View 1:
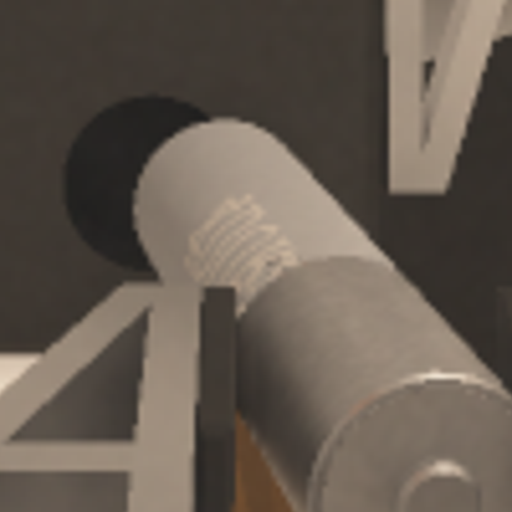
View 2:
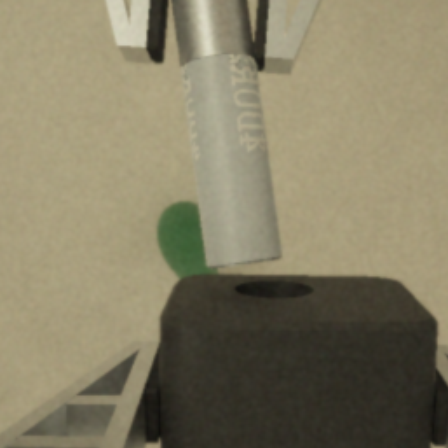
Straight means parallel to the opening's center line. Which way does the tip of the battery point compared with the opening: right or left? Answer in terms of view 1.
Left
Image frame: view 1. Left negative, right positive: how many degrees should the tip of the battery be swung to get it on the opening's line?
9°
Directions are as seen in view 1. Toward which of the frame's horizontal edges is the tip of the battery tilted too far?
Toward the top edge
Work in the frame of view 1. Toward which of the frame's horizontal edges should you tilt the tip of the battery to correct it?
Toward the bottom edge
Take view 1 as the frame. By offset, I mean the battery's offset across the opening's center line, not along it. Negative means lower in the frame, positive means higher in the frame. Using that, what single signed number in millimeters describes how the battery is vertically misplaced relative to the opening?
-0.9 mm
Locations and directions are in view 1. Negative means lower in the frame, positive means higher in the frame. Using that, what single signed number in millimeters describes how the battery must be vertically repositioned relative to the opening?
+0.9 mm
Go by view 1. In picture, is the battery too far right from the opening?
Yes
